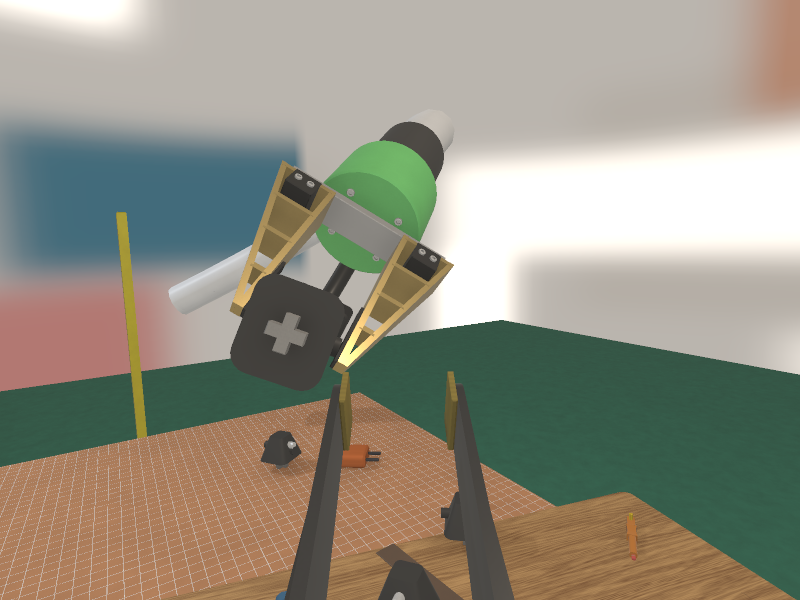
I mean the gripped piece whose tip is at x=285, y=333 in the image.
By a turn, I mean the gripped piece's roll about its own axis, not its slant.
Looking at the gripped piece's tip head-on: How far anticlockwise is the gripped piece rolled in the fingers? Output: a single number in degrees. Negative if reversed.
+10
